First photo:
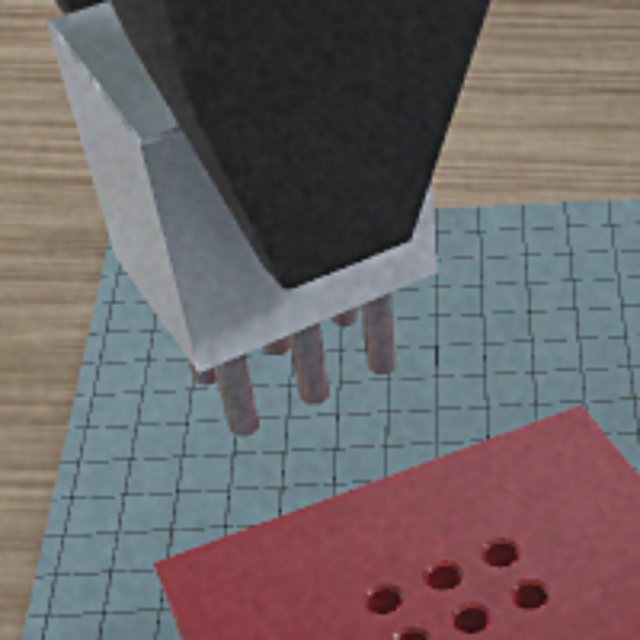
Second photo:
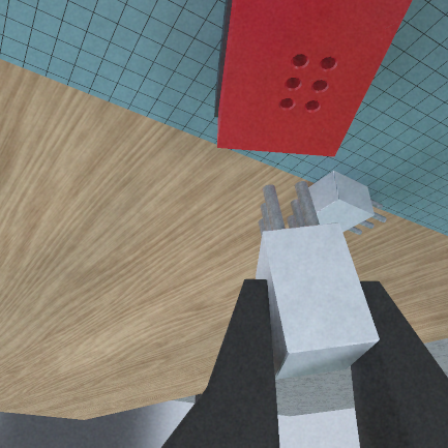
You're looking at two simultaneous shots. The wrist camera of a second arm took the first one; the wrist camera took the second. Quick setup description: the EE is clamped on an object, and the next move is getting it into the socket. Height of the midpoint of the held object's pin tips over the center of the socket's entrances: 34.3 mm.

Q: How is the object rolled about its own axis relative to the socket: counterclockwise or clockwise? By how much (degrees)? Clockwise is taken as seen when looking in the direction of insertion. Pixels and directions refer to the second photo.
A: 5.9 deg counterclockwise

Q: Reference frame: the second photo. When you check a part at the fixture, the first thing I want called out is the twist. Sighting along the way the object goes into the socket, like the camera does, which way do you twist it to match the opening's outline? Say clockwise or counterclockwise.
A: clockwise

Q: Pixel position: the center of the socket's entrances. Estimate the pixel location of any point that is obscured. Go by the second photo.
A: (306, 85)

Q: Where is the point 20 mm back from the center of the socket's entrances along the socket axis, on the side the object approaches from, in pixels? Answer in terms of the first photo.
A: (441, 476)

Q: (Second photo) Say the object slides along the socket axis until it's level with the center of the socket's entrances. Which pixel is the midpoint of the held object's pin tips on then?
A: (273, 111)

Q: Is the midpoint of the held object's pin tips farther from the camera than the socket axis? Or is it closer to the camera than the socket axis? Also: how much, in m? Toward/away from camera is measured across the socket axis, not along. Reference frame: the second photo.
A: 0.0087 m farther

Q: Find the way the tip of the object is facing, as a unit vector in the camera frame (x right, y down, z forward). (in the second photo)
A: [-0.12, -0.79, 0.60]

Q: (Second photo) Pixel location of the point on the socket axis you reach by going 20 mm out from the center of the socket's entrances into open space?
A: (315, 135)

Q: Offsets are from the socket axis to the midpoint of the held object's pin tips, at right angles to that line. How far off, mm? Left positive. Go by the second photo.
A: 10.8 mm

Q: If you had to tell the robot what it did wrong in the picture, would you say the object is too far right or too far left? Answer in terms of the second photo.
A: I'd say it's too far left.

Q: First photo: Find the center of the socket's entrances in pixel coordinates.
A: (457, 596)

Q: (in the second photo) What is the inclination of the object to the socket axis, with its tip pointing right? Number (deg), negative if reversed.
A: -7.8

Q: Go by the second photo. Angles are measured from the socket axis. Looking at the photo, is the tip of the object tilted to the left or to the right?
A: To the left.

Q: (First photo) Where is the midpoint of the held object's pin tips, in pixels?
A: (295, 368)

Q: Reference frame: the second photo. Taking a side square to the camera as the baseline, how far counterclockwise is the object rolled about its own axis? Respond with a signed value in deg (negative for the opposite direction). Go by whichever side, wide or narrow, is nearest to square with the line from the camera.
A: -13.7

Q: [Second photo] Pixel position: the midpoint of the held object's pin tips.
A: (281, 203)

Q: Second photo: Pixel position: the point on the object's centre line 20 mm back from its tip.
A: (299, 276)

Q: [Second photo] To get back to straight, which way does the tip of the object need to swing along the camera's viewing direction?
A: Away from the camera

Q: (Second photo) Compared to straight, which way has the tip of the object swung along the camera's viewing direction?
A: Toward the camera

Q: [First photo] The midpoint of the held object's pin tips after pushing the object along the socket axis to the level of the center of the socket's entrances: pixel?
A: (345, 591)

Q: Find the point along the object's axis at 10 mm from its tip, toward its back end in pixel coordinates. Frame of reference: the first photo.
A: (282, 296)
